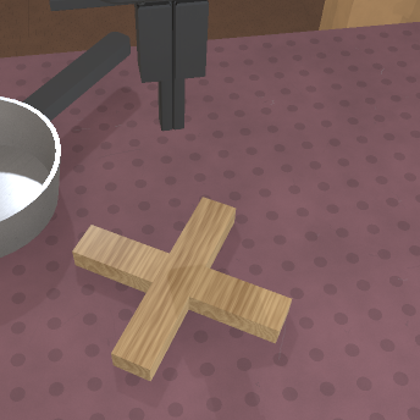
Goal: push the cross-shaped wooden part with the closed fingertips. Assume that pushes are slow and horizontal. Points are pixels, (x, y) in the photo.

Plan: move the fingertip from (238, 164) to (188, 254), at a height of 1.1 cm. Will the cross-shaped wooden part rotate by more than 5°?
No
